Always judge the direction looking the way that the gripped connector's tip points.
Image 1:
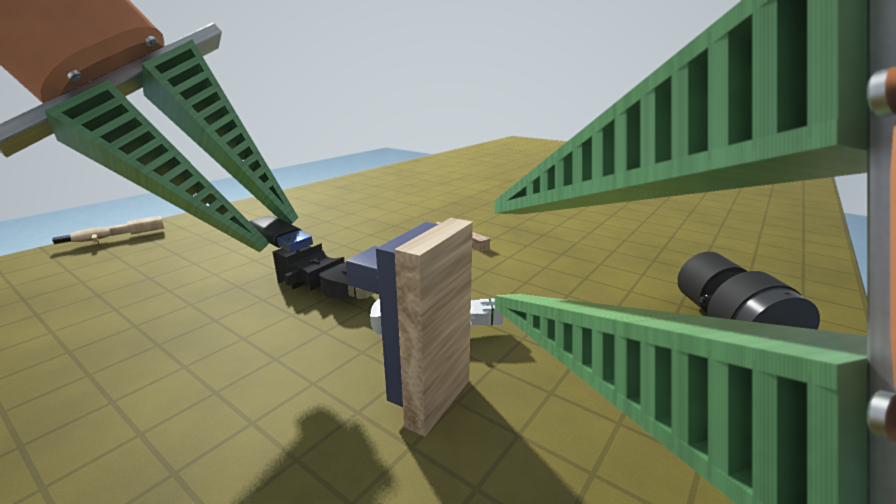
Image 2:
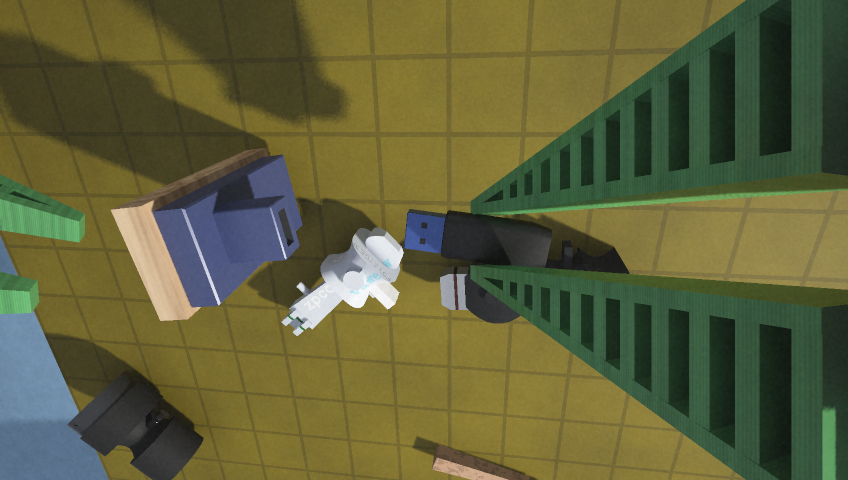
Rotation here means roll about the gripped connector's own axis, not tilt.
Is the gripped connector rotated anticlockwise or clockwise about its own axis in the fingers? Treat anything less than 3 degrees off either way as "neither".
Anticlockwise
